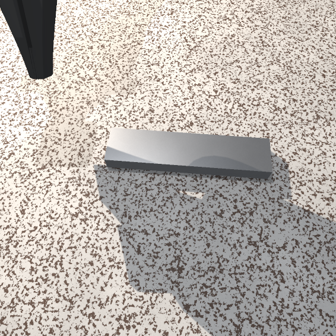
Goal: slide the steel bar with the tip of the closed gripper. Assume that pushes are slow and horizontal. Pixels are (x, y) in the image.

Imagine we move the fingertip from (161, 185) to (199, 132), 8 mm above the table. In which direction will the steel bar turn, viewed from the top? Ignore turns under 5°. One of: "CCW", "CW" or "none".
CW
